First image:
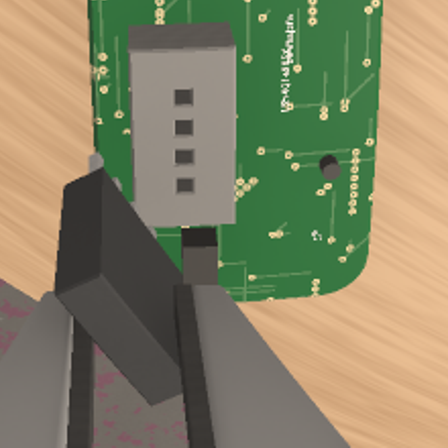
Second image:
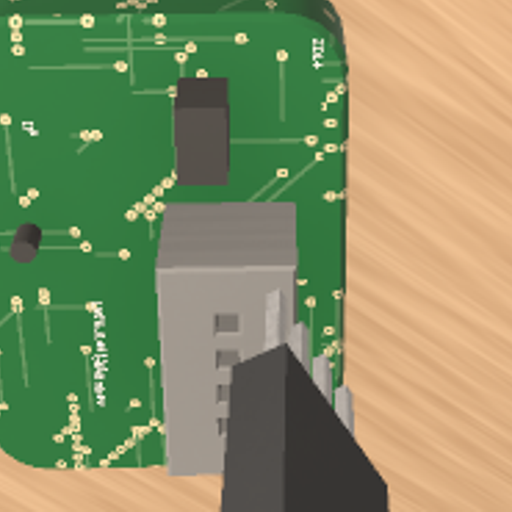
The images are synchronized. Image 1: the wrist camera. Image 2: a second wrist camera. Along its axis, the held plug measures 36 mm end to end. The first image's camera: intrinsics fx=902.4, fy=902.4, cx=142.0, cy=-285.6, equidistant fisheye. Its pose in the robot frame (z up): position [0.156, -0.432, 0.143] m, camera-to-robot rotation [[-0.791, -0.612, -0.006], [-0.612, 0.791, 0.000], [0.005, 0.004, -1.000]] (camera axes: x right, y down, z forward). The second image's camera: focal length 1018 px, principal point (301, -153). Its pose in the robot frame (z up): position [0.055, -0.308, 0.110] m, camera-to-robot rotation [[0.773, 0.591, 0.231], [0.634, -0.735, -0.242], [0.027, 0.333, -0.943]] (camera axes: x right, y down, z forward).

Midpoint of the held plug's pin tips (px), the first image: (123, 194)
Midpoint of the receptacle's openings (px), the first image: (183, 142)
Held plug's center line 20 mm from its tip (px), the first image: (125, 270)
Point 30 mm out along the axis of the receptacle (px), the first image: (195, 253)
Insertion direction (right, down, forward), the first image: [-0.01, 0.00, 1.00]
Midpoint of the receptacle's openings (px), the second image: (229, 377)
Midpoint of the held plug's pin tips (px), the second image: (310, 345)
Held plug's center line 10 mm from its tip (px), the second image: (311, 424)
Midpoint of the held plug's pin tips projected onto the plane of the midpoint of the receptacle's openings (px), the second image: (309, 325)
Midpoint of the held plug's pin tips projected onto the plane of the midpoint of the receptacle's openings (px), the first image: (123, 186)
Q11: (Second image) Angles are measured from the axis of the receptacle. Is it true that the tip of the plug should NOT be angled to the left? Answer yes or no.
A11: no
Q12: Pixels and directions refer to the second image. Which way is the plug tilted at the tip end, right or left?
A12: Right
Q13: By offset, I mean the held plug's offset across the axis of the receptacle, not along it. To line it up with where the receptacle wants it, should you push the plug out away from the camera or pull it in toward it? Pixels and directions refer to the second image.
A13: Push out
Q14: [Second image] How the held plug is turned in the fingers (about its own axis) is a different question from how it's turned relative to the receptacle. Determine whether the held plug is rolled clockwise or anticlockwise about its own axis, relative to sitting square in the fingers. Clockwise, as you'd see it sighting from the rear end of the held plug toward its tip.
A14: Anticlockwise
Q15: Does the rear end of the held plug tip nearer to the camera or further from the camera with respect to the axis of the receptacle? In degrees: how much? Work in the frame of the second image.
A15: 0°
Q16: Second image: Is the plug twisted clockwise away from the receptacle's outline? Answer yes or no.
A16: No
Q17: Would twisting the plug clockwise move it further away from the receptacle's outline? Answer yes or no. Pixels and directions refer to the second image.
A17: No
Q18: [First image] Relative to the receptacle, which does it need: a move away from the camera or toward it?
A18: toward
